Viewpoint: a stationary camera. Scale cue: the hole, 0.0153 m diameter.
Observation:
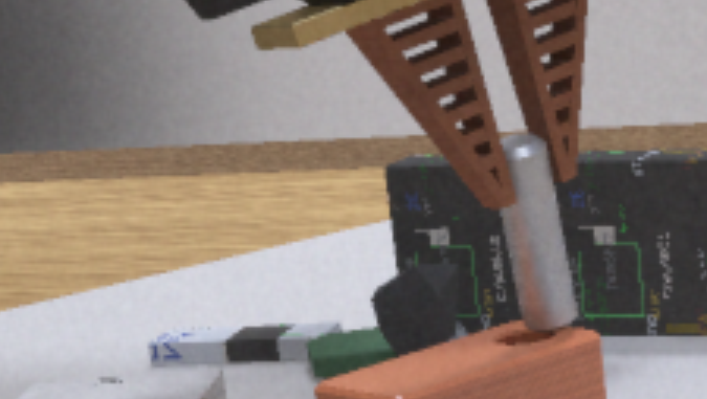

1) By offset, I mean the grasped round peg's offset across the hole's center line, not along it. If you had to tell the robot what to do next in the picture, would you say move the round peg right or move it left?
I'd say move it left.
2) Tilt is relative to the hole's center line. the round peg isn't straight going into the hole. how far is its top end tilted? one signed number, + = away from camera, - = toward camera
-11°
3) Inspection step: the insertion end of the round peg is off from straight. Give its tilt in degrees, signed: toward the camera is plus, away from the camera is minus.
-11°
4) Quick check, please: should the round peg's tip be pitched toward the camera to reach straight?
Yes
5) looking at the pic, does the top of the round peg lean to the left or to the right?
left
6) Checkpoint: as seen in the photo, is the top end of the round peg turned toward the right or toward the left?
left
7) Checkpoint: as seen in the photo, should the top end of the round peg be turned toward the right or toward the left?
right
